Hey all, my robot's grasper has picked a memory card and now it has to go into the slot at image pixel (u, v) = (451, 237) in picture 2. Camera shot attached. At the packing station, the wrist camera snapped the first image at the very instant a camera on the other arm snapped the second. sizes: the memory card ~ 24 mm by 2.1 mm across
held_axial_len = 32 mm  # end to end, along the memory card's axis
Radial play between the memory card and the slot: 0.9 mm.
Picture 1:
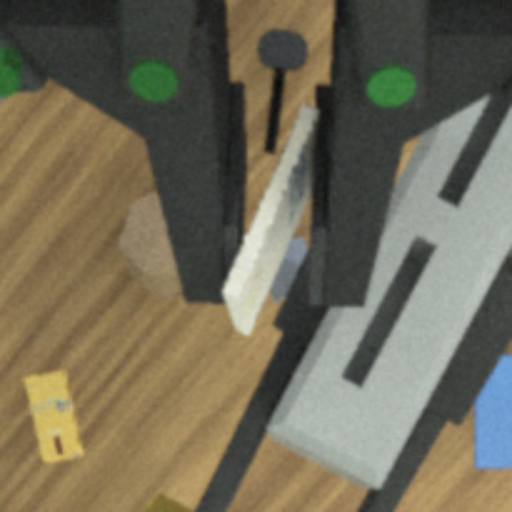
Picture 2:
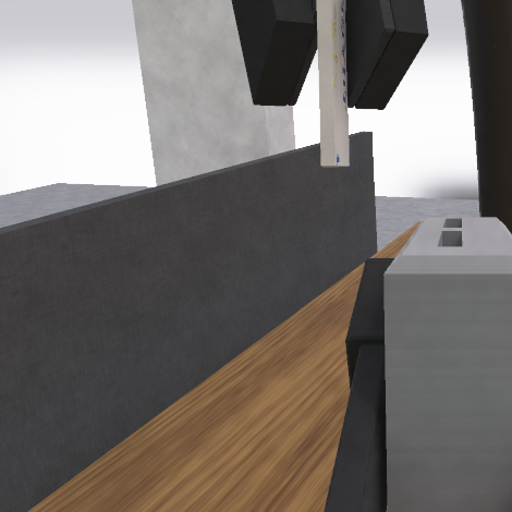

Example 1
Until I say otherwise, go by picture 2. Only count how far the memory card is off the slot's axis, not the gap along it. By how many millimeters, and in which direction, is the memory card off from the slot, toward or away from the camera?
2 mm toward the camera
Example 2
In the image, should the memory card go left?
No
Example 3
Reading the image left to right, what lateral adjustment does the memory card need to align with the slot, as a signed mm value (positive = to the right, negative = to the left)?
+19 mm
